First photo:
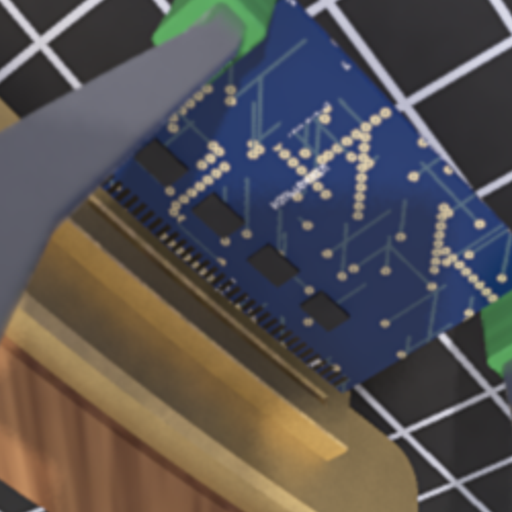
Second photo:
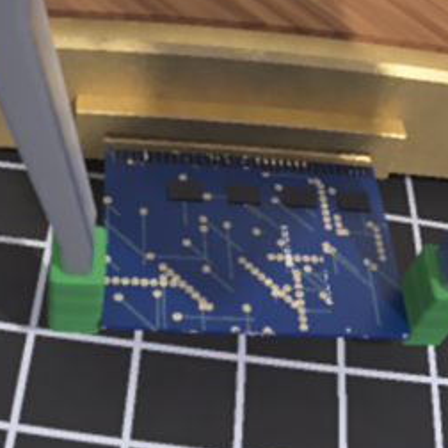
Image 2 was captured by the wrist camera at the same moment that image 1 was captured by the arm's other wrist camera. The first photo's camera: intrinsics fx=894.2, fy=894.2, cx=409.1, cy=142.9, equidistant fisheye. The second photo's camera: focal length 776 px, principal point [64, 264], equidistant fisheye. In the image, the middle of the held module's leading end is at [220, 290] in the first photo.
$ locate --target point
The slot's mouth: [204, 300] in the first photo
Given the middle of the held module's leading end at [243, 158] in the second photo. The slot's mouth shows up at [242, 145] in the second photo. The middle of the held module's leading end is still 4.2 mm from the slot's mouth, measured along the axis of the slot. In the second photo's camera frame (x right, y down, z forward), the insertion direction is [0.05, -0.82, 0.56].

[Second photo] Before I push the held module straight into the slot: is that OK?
Yes. It's lined up and straight, so guide it straight in.
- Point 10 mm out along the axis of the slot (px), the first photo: [241, 274]
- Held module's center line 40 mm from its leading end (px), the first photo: [382, 174]
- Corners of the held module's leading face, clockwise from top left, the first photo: [90, 171], [337, 385], [337, 390], [88, 176]
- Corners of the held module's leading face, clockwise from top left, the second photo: [110, 148], [368, 165], [366, 169], [110, 152]
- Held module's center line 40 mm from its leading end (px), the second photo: [259, 295]
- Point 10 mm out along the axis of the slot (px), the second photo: [246, 175]
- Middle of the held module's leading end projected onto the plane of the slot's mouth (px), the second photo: [241, 145]
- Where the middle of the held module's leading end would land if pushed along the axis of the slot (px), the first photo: [205, 300]

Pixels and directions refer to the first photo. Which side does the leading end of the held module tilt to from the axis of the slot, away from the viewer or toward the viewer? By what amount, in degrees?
0 deg
